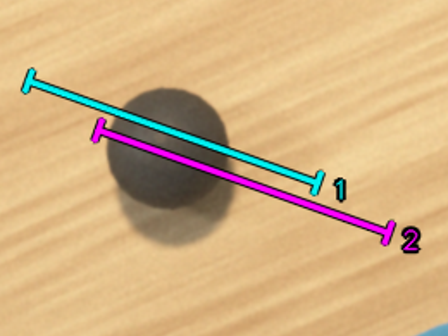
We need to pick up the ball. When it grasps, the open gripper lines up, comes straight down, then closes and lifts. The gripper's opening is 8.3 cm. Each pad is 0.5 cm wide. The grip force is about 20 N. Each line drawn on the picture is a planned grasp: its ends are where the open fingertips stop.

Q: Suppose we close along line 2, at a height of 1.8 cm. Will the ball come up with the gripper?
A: Yes
